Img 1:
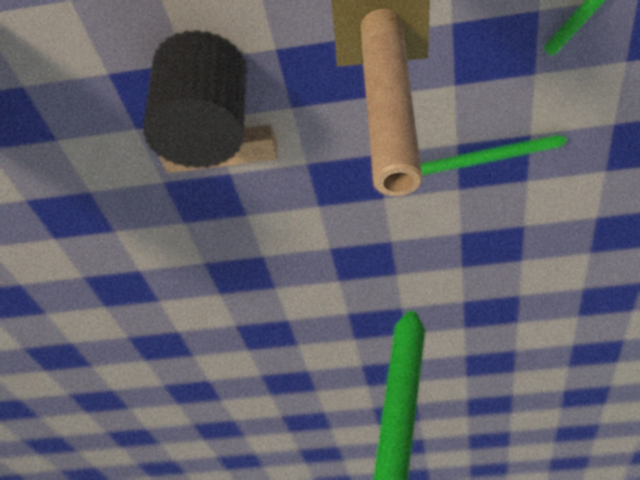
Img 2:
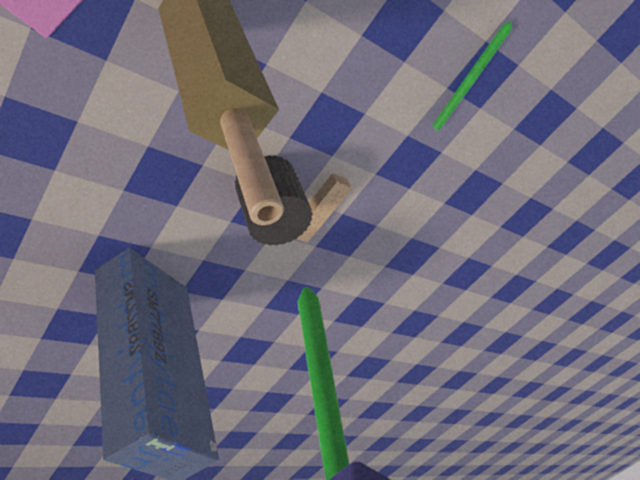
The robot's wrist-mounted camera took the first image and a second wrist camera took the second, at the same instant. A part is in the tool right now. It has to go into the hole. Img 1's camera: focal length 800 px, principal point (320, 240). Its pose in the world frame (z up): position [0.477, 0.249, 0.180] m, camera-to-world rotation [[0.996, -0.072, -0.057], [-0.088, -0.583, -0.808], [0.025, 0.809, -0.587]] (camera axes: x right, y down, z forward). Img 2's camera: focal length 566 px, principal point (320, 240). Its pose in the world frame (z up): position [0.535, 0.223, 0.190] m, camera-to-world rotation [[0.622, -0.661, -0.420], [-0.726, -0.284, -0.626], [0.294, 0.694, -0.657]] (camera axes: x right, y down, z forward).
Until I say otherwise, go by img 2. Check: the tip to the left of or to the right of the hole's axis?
Right
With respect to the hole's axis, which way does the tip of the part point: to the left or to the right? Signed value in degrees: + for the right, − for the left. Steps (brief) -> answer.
Tip at (306, 289)
30 mm back along its center line: (334, 454)
If it were straight, that would be at (361, 438)
The difference has a component of 31.2 px to the left
At about 6.51 px/mm, that's 31.2 / 6.51 = 4.8 mm
Its rear end leans asin(4.8 / 30) = 9° that way, so its tip points to the right
Answer: 9
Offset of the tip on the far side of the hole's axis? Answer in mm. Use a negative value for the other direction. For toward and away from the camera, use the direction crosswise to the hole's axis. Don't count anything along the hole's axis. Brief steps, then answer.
Img 2: tip at (306, 289), hole at (267, 213)
Img 1: tip at (412, 313), hole at (398, 182)
Let g be the gap along the axis, d the offset away from img 2's camera, and s the offset to the right in img 2
s ≈ 2.2 mm
In img 2 it looks 15.7 mm out along the axis: 0.7 g + 0.71 d - 0.01 s = 15.7
In img 1 it looks 0.0 mm across the axis (right is positive): -0.67 d + 0.74 s = 0.0
Solving: g = 20.0 mm, d = 2.4 mm
Answer: 2.4
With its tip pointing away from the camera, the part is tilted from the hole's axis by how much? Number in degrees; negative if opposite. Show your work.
If it were straight, the part would be seen about 53° from end-on
It's seen about 61° from end-on
Its rear end leans 61 - 53 = 8° further from the camera, so its tip points nearer to the camera
Answer: -8
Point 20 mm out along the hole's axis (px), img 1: (410, 301)
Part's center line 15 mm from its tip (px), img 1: (398, 418)
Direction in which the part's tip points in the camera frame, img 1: [0.18, -0.81, 0.57]
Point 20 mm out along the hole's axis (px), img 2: (292, 286)
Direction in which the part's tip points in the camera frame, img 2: [-0.16, -0.81, 0.56]
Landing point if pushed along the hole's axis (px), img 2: (280, 217)
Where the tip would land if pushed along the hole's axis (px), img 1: (399, 196)
